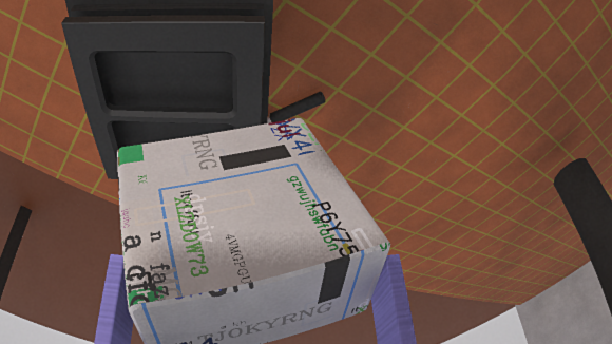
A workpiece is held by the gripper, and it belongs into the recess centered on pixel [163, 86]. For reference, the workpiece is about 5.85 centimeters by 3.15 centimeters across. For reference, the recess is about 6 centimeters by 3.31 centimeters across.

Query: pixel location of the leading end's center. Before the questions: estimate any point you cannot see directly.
(215, 170)
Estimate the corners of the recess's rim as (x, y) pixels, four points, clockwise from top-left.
(91, 54), (232, 55), (233, 115), (106, 112)
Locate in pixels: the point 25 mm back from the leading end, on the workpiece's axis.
(235, 227)
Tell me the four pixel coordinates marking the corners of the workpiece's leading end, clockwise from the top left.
(118, 148), (300, 118), (295, 186), (136, 217)
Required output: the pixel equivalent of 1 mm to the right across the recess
2.3
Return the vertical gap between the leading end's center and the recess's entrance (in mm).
53 mm
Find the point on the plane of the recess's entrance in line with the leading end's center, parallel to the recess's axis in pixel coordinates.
(223, 72)
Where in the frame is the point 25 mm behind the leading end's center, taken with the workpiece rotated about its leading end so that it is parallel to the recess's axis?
(210, 237)
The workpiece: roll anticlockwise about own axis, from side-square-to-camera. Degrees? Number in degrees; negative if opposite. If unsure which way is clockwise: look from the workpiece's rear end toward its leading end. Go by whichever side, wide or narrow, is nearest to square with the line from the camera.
-11
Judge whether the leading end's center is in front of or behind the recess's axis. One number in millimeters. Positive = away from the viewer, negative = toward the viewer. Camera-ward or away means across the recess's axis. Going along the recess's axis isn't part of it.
-13
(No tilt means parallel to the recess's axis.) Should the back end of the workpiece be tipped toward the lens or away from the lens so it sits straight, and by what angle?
Away from the lens, 12°
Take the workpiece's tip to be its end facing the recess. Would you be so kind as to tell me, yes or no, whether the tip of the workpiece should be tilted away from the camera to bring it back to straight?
No
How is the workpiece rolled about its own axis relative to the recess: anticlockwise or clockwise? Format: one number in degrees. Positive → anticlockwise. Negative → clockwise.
0
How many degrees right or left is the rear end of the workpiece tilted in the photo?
14° right.
